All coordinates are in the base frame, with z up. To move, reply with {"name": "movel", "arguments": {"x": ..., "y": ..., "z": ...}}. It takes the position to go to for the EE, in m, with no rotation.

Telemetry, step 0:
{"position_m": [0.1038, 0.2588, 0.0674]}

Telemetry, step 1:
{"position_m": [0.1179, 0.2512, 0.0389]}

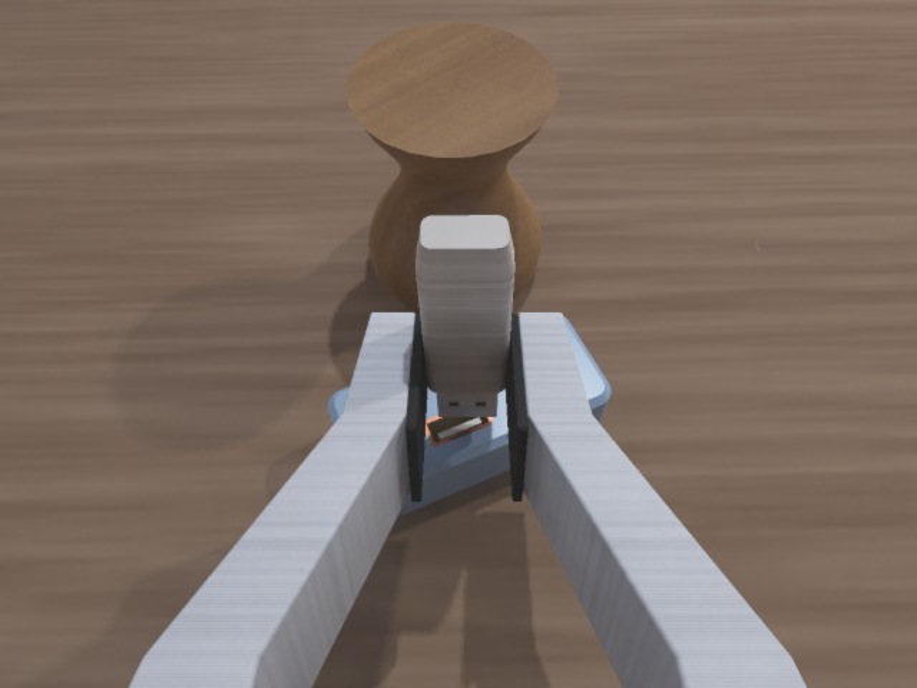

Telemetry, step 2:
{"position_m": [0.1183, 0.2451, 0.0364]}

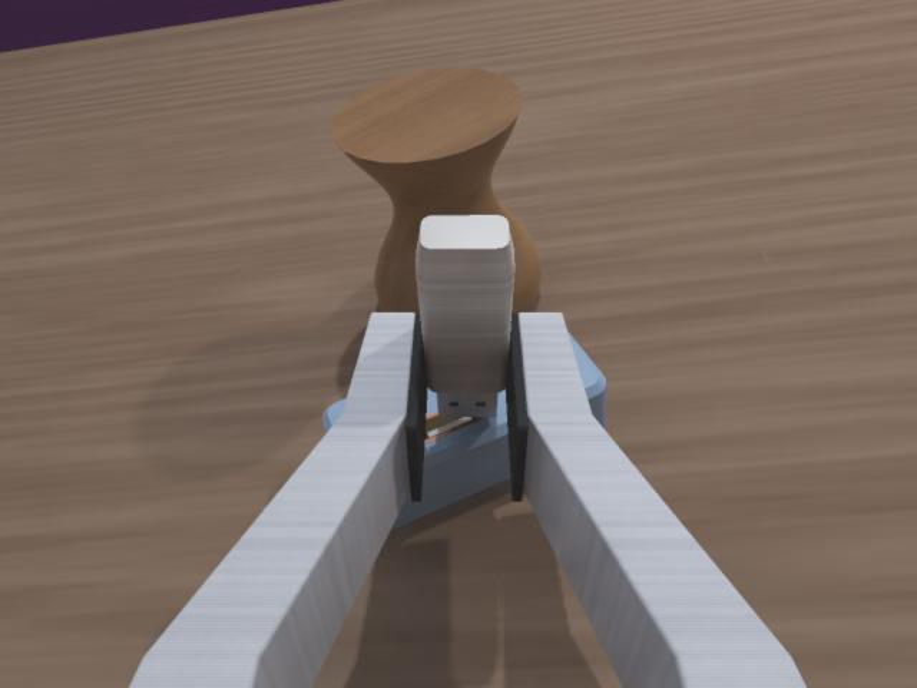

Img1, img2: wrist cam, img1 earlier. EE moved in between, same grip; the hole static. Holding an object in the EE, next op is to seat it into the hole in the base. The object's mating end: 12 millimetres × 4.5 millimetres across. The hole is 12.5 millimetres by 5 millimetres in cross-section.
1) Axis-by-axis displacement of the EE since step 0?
[0.0145, -0.0137, -0.0310]

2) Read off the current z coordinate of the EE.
0.0364
